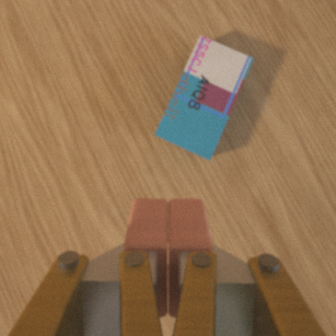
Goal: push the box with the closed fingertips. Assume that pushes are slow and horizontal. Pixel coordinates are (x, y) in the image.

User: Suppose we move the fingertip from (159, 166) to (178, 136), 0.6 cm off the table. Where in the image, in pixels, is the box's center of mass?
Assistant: (202, 98)

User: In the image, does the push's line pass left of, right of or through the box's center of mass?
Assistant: Through it

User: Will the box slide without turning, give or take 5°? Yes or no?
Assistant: Yes
